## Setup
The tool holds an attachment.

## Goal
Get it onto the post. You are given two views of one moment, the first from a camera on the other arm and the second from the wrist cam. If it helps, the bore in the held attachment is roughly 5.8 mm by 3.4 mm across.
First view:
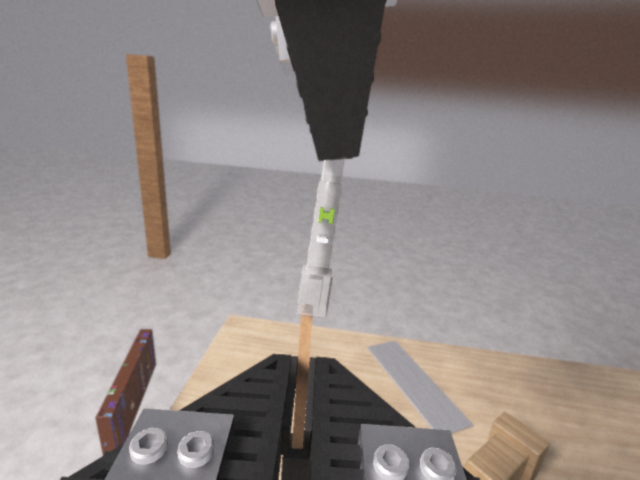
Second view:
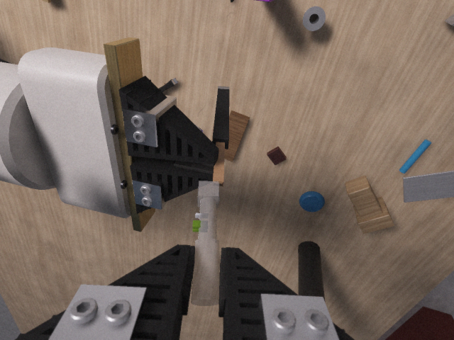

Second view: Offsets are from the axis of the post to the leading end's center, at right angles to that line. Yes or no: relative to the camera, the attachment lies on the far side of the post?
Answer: Yes
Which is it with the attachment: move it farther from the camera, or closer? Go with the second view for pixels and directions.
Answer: Move it closer to the camera, 1.1 mm.
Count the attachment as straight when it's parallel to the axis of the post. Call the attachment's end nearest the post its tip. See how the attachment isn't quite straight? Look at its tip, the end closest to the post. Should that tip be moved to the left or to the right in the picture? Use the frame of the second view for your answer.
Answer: Right
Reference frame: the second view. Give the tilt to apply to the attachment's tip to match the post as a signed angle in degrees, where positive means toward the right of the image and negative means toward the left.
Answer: +3°
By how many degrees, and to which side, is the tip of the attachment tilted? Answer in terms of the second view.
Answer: 3° to the left
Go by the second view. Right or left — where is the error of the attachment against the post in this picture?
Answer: Left
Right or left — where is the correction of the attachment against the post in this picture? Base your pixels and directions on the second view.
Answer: Right
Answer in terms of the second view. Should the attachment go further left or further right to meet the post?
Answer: right
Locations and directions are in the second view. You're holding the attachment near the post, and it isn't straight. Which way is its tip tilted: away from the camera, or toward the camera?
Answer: toward
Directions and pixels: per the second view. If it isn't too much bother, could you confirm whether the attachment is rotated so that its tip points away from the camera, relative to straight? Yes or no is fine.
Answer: No
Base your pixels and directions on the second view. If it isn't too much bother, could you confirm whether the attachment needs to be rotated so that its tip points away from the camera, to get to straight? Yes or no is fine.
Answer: Yes
